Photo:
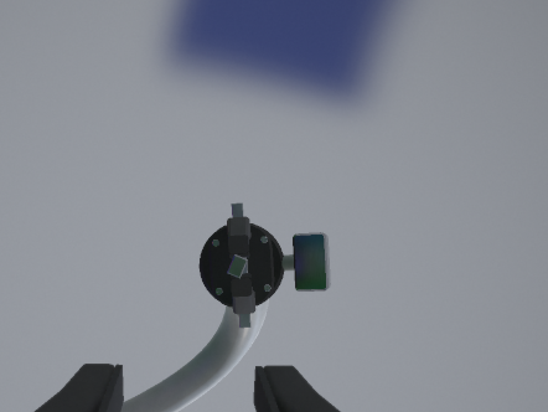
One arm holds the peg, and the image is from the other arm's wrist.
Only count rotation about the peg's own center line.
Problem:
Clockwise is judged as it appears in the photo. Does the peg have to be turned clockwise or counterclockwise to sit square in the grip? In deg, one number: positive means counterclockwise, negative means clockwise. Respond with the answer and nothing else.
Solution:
+27
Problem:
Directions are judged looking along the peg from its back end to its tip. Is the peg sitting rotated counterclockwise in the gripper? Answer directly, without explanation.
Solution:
yes
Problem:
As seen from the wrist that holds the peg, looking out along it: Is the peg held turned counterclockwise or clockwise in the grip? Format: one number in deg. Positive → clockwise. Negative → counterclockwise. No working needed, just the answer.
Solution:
-27
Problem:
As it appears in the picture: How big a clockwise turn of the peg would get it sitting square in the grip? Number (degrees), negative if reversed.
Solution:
-27
